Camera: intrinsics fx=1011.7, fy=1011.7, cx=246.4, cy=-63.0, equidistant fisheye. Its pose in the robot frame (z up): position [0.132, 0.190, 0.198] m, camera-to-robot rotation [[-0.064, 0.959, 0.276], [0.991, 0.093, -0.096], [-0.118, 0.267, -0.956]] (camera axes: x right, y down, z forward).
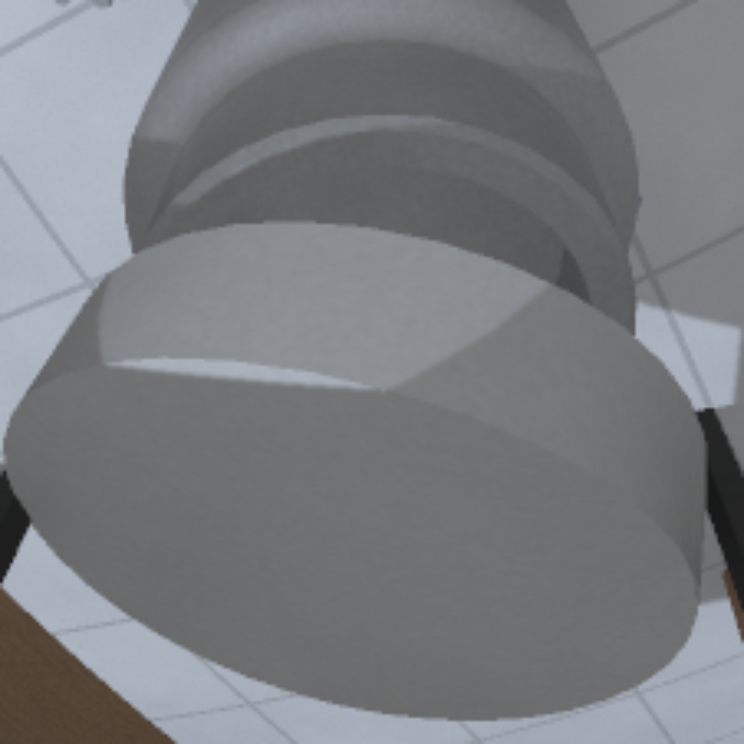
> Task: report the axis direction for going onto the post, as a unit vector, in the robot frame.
[0.00, 0.00, -1.00]
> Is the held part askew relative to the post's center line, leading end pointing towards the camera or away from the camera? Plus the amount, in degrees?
11 degrees towards
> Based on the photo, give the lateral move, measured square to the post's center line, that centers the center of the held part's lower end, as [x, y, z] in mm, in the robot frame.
[-0.2, 0.4, 0.0]
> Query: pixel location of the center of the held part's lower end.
[373, 458]
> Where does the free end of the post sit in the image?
[380, 351]
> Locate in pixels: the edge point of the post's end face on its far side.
[377, 514]
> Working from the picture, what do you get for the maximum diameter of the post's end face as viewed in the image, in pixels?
493
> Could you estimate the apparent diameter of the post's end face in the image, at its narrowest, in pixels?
382
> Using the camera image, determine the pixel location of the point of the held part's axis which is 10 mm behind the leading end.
[341, 554]
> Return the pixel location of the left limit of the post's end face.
[135, 344]
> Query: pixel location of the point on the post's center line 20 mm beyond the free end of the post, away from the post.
[378, 498]
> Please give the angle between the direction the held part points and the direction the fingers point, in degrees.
21
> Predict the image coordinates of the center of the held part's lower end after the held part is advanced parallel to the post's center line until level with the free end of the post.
[376, 352]
